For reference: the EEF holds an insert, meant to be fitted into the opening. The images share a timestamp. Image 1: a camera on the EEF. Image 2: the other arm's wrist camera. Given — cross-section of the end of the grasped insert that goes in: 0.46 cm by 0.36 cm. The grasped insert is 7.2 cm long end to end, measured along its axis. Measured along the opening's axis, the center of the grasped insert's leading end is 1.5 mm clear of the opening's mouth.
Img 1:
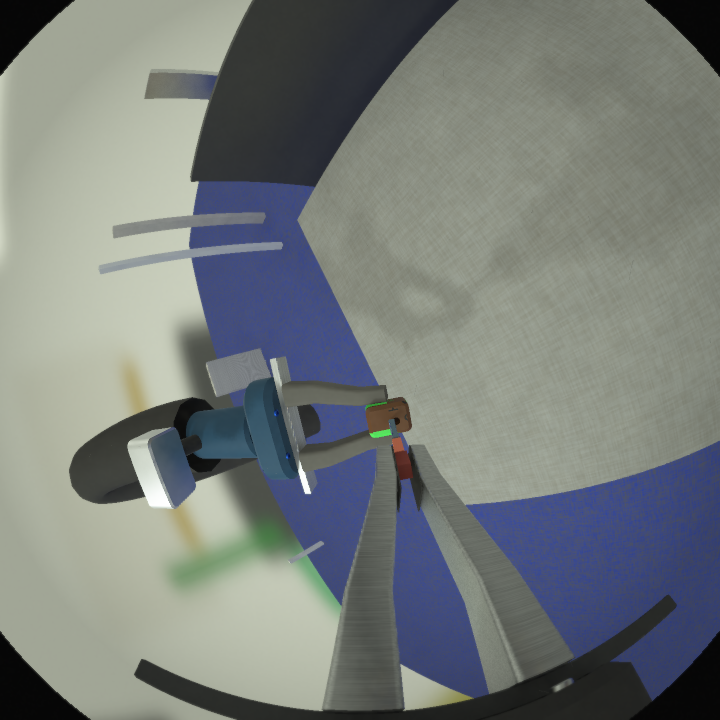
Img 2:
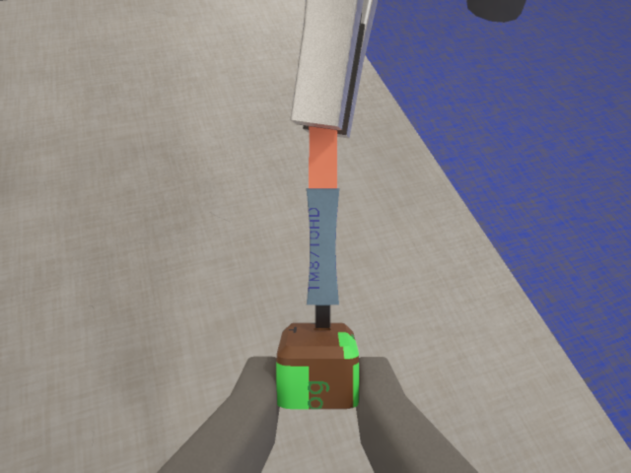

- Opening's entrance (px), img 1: [396, 421]
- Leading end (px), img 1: [391, 423]
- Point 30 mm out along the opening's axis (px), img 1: [401, 436]
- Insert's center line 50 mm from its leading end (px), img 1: [399, 452]
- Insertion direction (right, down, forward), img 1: [0.03, -0.05, 1.00]
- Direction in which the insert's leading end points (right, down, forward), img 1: [0.03, -0.05, 1.00]
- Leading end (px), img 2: [322, 327]
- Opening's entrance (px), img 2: [322, 329]
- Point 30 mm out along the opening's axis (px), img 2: [322, 228]
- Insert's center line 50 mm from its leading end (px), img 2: [322, 152]
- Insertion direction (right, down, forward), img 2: [0.00, 1.00, 0.08]
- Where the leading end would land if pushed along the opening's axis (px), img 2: [322, 332]
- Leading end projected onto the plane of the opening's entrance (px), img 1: [391, 422]

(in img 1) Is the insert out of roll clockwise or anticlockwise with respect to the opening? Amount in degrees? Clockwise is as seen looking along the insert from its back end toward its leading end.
Unclear from this view: somewhere between 27° clockwise and 7° anticlockwise. I'd look again from closer, or from another side.

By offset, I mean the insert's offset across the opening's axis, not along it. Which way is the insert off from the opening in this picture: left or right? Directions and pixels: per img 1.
left
